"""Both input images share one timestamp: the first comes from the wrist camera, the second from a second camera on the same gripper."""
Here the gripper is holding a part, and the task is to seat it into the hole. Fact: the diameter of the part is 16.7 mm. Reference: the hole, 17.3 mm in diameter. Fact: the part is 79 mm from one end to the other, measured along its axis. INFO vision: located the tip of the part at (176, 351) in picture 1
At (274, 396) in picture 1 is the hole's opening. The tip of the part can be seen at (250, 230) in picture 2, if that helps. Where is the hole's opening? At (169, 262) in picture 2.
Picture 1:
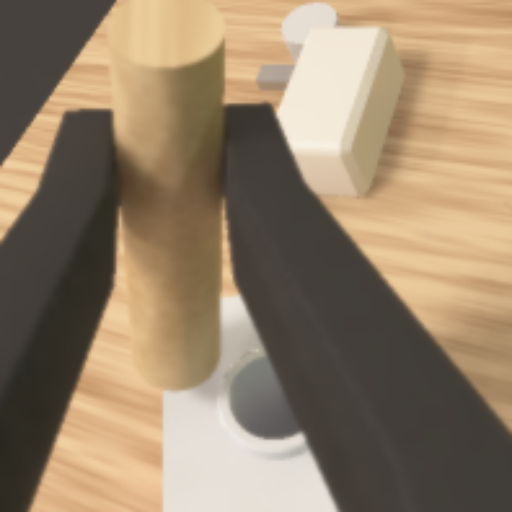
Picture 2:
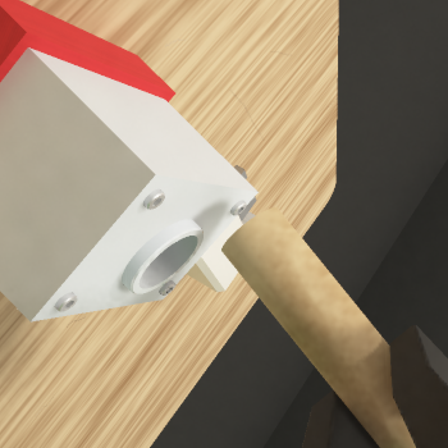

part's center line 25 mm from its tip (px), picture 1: (173, 267)
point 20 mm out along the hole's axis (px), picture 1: (266, 334)
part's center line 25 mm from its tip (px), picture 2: (316, 311)
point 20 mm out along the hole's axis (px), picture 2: (228, 322)
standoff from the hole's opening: 7 mm
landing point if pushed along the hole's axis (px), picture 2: (228, 208)
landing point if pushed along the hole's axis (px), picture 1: (181, 372)
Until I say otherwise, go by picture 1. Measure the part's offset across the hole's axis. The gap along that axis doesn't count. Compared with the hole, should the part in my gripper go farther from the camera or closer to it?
It should go closer to the camera.
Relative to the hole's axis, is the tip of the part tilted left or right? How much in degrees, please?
7° left
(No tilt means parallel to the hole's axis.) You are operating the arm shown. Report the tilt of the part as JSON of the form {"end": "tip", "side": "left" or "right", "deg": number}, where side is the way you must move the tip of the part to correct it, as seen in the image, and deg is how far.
{"end": "tip", "side": "right", "deg": 7}
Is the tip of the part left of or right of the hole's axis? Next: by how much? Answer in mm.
17 mm left
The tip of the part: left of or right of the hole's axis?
left
